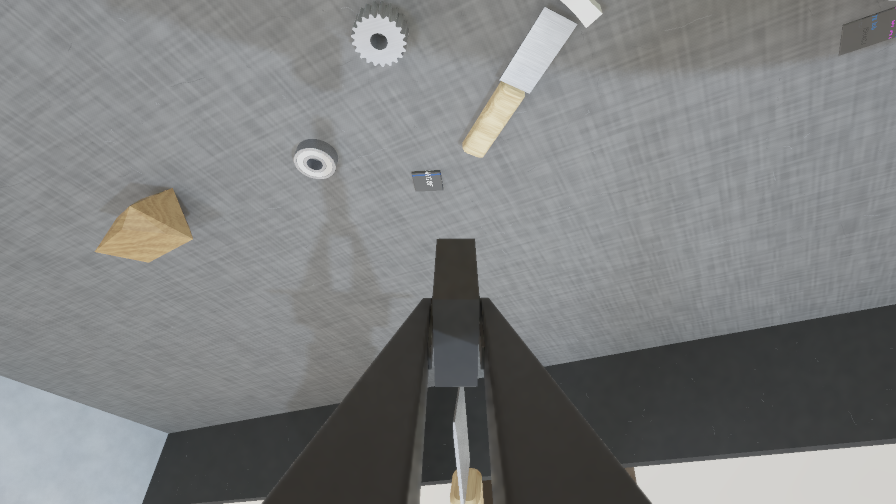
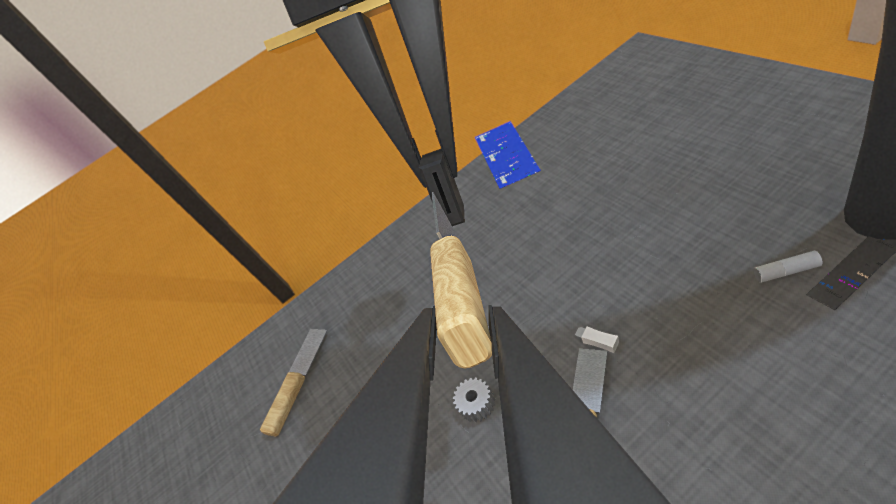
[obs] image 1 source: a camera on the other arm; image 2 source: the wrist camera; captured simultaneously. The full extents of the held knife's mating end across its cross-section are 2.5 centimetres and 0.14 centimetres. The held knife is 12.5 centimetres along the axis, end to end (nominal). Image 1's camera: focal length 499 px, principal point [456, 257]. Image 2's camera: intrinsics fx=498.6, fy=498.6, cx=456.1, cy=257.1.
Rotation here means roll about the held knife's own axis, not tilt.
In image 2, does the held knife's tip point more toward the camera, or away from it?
Away
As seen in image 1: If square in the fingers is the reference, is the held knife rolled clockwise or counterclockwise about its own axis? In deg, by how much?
Clockwise, 25.0 deg
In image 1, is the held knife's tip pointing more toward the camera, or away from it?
Toward
